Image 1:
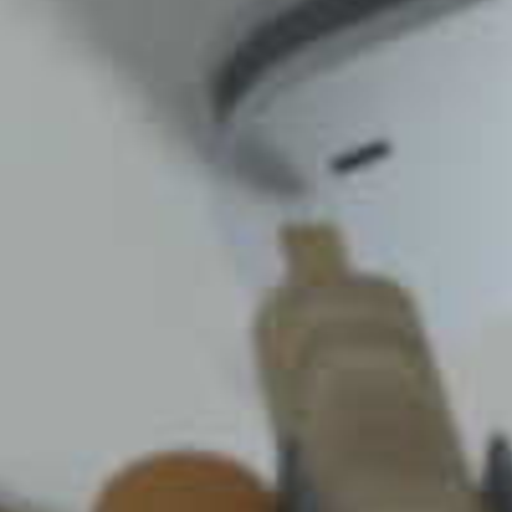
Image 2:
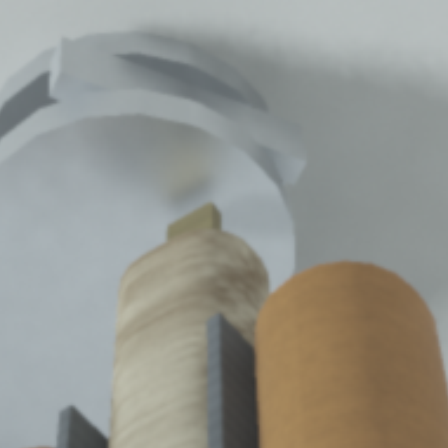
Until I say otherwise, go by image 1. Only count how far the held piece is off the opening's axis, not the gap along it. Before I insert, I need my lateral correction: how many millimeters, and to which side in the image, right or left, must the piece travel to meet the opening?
6.4 mm, right

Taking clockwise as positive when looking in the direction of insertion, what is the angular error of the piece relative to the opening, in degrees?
33°

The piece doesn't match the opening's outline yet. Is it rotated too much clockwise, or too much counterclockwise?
It's rotated too much clockwise.

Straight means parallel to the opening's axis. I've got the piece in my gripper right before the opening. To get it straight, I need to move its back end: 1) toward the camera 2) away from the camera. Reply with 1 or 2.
1

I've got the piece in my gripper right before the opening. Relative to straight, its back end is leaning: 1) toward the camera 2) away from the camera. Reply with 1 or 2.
2

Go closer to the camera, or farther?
Closer.

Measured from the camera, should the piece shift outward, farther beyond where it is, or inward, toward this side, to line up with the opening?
Inward
